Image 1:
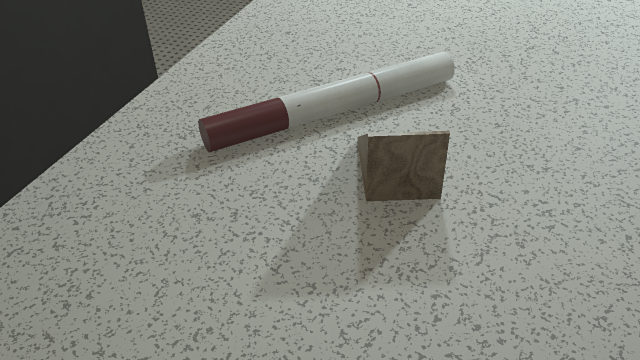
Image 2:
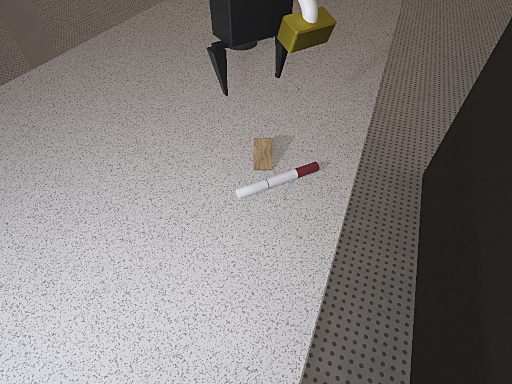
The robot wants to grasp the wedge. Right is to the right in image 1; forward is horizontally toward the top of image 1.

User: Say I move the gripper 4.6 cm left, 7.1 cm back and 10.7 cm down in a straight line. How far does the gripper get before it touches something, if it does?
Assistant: All the way
